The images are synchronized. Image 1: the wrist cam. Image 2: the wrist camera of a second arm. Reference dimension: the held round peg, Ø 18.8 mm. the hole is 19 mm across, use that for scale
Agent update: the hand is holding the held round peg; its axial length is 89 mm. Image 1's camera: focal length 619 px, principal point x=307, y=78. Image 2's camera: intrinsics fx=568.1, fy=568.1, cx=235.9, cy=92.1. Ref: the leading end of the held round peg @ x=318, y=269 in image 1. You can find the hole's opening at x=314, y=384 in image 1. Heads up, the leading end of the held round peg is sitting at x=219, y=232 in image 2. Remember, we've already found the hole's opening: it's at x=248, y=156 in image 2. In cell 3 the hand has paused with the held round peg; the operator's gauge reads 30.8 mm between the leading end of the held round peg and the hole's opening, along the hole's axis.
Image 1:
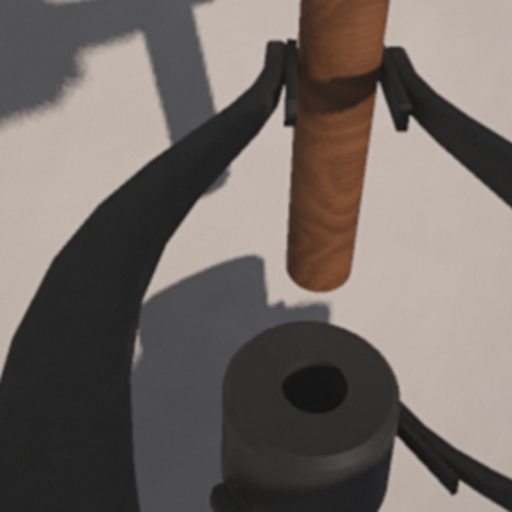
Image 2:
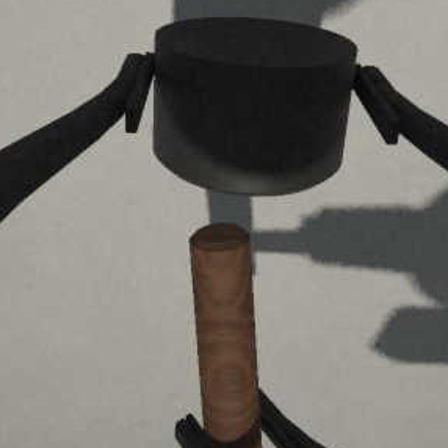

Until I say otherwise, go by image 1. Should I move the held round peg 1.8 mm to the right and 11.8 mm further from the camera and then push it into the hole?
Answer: No. That move goes the wrong way. Tilt the held round peg's tail end 11 degrees further from the camera, pivoting on its tip. Move the held round peg 1.8 mm to the right and 11.8 mm nearer to the camera. Then slide it straight in.
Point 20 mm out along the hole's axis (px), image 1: x=319, y=330
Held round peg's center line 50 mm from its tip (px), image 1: x=331, y=131
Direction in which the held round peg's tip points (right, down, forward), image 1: [-0.06, 0.83, 0.55]
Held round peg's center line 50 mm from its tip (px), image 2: x=229, y=378
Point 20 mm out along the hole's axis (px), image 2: x=243, y=220
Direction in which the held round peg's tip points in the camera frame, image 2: [-0.06, -0.98, -0.17]
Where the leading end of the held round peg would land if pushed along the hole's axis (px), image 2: x=225, y=140
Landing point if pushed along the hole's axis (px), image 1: x=311, y=352

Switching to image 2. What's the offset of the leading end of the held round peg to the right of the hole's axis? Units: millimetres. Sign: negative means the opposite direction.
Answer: -6.7

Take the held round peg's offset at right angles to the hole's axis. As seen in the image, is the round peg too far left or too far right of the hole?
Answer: Too far left

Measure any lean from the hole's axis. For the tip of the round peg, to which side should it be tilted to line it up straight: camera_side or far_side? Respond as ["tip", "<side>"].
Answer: ["tip", "camera_side"]

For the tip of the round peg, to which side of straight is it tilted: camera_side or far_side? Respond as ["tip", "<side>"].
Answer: ["tip", "far_side"]
